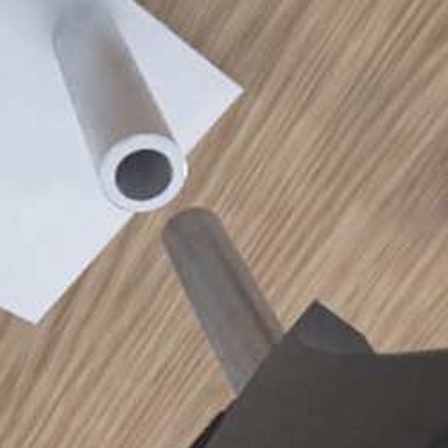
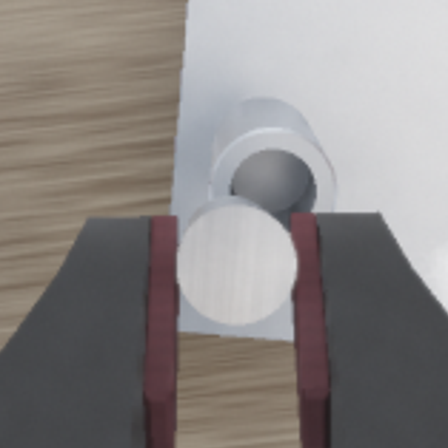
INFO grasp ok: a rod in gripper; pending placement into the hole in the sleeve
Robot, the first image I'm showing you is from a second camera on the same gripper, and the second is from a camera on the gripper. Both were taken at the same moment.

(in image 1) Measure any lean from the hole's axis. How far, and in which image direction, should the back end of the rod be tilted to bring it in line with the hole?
3° to the left
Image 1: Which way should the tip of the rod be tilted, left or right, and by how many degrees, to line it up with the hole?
Right, 3 degrees
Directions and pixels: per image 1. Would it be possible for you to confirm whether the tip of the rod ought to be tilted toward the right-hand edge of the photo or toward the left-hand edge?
It ought to be tilted toward the right-hand edge.
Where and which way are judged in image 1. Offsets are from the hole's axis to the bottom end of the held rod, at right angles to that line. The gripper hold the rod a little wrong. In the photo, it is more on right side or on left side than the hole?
Right side
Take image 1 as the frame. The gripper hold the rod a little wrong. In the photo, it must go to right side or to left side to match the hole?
Left side
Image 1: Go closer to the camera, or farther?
Farther.
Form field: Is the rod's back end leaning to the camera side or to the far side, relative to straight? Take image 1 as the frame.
The back end leans 5° to the far side.
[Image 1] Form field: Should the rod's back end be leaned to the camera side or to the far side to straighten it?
The back end should be leaned 5° to the camera side.
